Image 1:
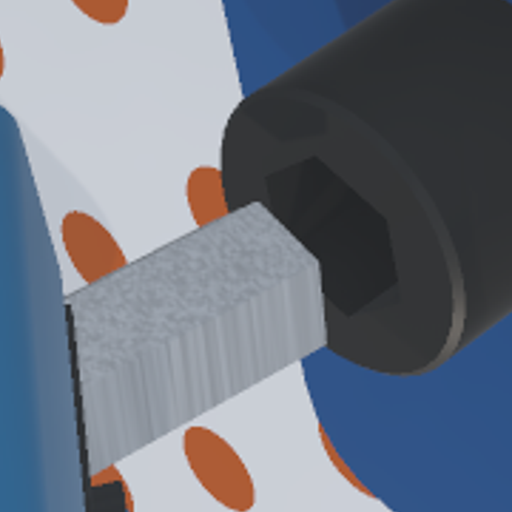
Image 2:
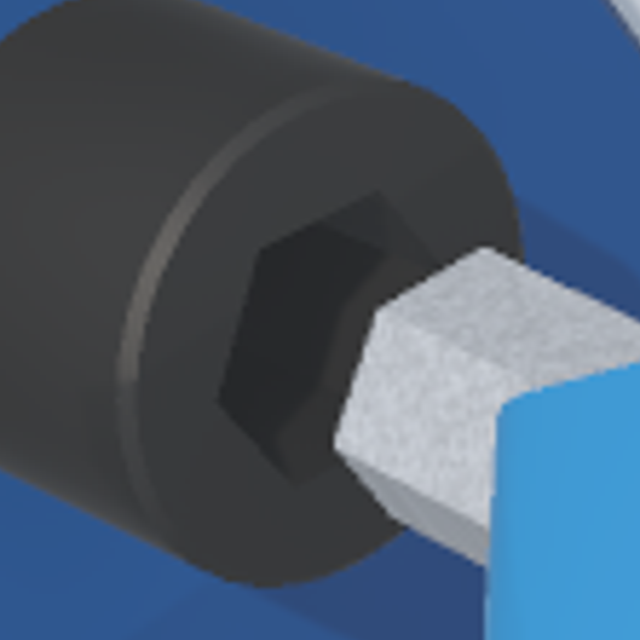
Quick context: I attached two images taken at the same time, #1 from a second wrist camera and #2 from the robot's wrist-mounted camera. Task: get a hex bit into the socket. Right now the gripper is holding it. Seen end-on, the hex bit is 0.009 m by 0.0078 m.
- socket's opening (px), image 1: (332, 238)
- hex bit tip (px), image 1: (274, 278)
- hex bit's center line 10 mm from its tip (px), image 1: (123, 359)
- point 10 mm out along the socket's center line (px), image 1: (189, 339)
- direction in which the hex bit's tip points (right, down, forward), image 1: [0.79, -0.42, 0.45]
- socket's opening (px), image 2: (336, 339)
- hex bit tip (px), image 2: (425, 376)
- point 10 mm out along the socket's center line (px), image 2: (555, 436)
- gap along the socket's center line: 4 mm
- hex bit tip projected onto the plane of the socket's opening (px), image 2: (338, 338)
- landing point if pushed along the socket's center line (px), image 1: (331, 238)
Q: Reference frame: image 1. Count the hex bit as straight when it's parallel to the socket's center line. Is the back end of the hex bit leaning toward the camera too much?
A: Yes
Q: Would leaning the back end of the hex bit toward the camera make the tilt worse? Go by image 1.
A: Yes
